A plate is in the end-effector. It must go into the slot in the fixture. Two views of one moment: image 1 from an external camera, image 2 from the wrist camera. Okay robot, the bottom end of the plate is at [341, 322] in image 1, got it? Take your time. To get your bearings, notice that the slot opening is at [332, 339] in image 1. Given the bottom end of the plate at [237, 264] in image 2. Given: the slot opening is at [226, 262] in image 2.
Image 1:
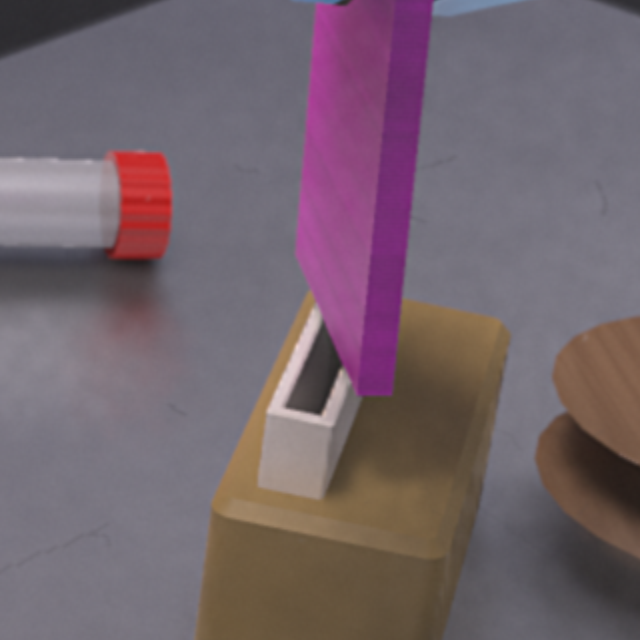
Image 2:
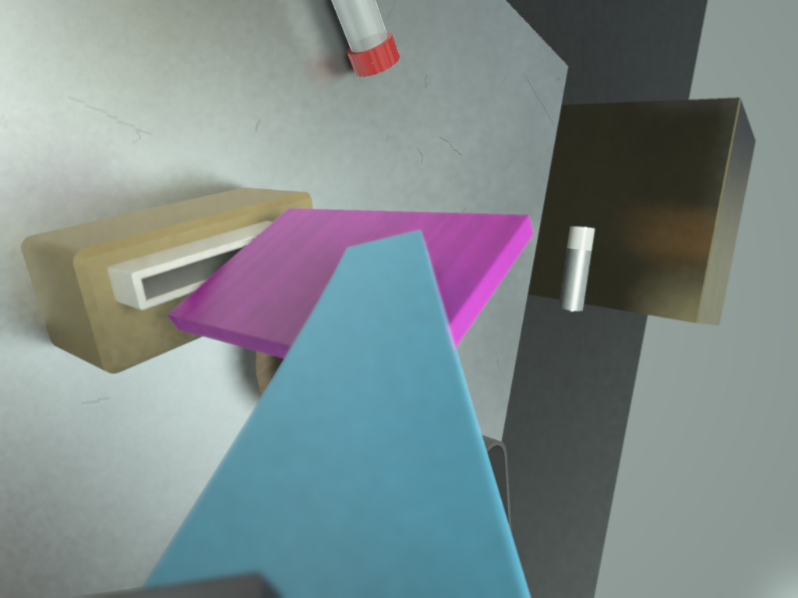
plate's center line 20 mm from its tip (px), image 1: [353, 193]
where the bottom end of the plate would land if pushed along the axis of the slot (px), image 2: [232, 263]
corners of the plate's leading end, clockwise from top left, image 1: [295, 254], [327, 255], [391, 396], [356, 396]
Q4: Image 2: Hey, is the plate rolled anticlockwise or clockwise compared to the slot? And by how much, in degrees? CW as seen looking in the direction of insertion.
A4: 21° anticlockwise
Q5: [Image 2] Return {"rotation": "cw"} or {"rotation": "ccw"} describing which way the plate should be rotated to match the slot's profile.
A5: {"rotation": "cw"}
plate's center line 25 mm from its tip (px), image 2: [301, 272]
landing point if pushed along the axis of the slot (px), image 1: [339, 336]
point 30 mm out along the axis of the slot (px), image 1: [361, 145]
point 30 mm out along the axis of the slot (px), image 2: [305, 278]
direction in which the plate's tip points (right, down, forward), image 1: [-0.13, 0.86, 0.50]
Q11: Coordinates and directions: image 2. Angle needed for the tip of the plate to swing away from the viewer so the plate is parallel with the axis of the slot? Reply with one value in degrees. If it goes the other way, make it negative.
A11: -1
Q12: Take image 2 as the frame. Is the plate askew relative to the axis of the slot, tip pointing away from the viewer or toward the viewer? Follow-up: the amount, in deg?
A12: 1° away
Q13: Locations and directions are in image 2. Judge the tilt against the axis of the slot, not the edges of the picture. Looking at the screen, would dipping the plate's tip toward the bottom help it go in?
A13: No
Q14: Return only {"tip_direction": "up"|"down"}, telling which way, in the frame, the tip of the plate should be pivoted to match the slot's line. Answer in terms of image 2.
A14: {"tip_direction": "up"}
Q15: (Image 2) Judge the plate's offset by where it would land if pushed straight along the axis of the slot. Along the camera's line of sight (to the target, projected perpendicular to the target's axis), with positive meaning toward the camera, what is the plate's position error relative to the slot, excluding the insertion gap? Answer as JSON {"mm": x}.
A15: {"mm": -1.7}
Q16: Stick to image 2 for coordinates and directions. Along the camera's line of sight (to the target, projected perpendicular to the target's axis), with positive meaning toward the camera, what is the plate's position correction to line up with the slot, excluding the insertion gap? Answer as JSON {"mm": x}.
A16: {"mm": 1.7}
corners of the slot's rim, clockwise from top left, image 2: [142, 279], [291, 231], [293, 249], [147, 300]
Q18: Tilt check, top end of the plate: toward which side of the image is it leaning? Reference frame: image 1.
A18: Left
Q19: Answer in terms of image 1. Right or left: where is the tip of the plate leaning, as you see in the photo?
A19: right
